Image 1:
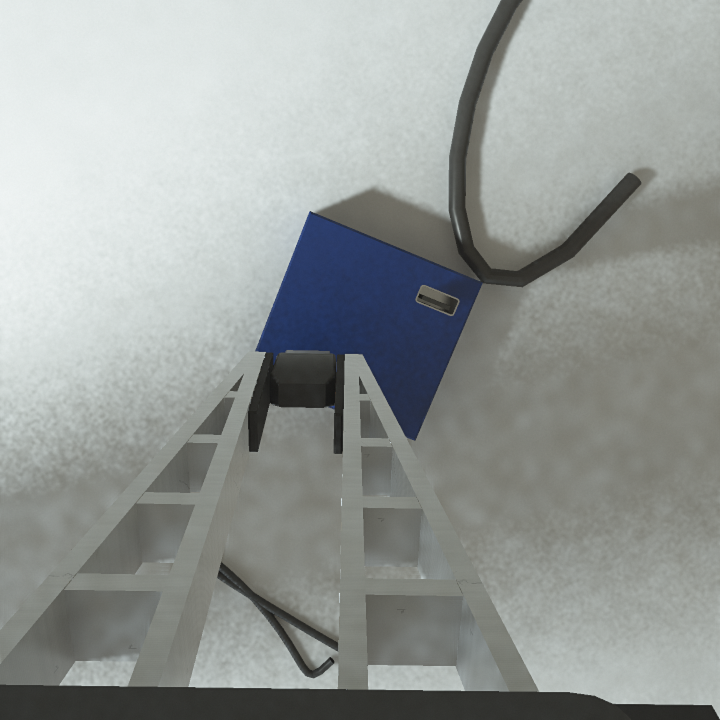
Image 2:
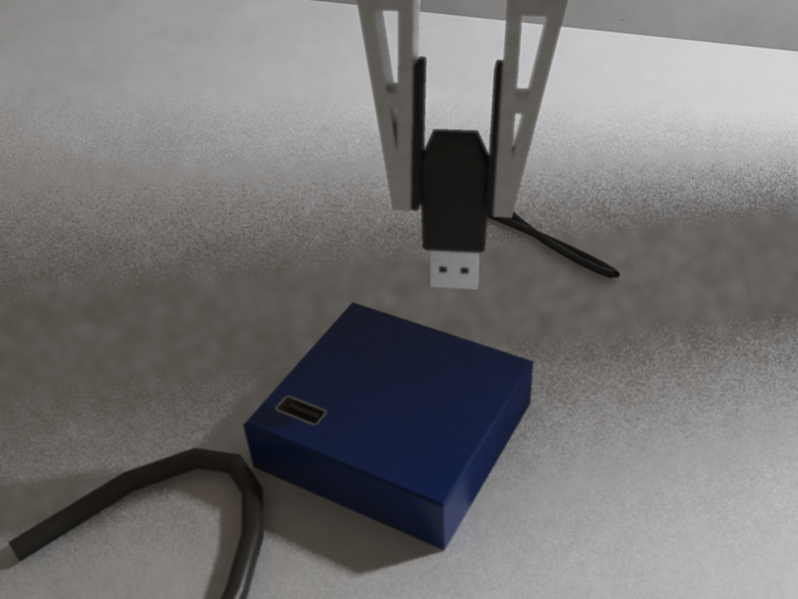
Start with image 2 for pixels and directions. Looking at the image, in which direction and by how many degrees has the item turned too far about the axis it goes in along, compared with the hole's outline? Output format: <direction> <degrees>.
counterclockwise 21
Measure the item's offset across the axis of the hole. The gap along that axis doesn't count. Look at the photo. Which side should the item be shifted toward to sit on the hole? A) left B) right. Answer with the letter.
A
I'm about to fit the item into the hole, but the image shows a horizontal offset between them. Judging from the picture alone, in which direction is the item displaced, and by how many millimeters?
Right, 42.6 mm.
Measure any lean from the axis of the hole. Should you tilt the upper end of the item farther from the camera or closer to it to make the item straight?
closer
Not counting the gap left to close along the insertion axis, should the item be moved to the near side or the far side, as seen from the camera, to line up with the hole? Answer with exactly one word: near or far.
near
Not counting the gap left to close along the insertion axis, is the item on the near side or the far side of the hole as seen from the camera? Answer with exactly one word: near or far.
far
